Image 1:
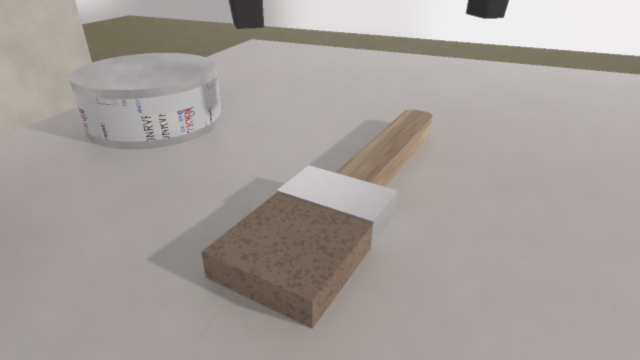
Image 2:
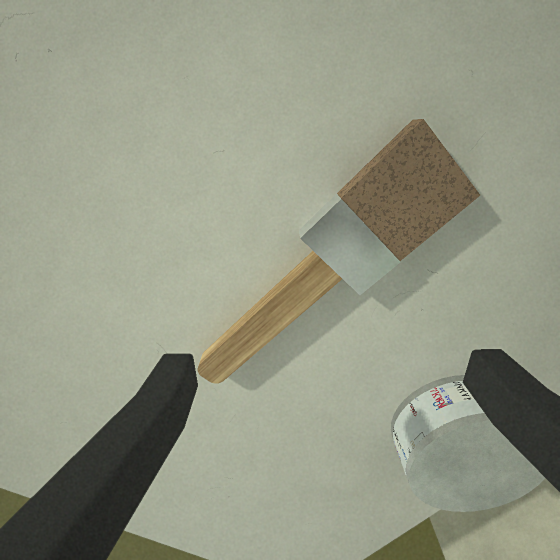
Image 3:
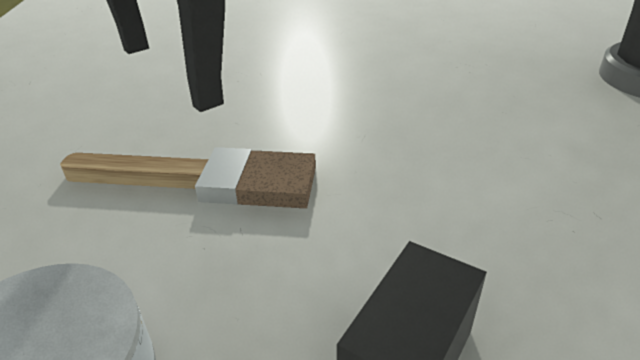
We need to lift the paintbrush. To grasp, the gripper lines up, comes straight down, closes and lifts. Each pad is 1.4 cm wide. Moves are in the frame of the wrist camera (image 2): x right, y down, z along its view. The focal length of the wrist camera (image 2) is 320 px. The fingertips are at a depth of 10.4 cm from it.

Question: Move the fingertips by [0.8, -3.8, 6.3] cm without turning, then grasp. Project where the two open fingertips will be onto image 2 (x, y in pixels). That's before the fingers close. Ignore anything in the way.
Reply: [242, 264] and [411, 261]

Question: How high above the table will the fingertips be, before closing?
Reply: 0.5 cm

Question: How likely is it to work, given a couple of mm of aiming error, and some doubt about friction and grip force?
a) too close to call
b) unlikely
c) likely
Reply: c

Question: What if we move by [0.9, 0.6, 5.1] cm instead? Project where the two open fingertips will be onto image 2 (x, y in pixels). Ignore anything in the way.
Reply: [242, 353] and [424, 351]

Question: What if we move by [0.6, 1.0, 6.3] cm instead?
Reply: [239, 355] and [408, 353]

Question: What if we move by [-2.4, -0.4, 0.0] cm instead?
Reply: [122, 357] and [392, 353]

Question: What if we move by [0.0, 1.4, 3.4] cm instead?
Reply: [216, 380] and [420, 378]

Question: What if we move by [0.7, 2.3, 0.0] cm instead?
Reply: [216, 441] and [487, 438]

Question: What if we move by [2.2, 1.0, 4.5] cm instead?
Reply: [267, 364] and [456, 361]

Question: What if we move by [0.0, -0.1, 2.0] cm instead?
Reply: [209, 353] and [436, 350]
